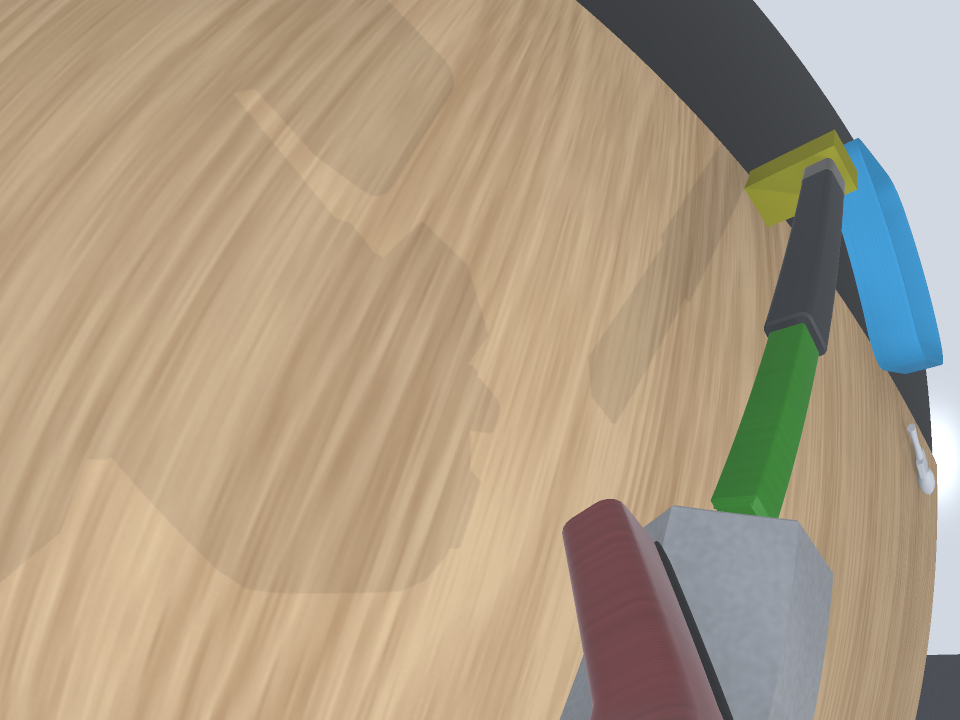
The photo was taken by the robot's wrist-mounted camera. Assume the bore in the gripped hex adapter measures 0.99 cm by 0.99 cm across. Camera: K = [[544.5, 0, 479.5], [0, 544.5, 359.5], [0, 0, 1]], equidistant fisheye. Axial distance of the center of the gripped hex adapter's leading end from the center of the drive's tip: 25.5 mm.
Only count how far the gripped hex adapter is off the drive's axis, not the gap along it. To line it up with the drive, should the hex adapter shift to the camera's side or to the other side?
the other side
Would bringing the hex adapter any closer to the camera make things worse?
Yes
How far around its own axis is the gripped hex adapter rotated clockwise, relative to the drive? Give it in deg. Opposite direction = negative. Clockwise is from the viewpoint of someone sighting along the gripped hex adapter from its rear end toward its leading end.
+1
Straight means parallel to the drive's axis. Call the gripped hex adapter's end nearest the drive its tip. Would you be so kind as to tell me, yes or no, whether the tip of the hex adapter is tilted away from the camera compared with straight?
No
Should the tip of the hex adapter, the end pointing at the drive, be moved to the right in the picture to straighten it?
Yes
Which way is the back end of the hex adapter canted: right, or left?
It's canted right.
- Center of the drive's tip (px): [741, 520]
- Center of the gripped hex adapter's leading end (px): [726, 558]
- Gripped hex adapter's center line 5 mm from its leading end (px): [717, 604]
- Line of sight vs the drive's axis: 57°
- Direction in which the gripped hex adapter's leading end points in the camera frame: [0.38, -0.71, 0.60]
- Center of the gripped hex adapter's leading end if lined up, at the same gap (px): [685, 652]
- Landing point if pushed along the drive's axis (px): [783, 388]
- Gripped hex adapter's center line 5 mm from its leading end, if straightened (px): [709, 601]
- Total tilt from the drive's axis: 11°
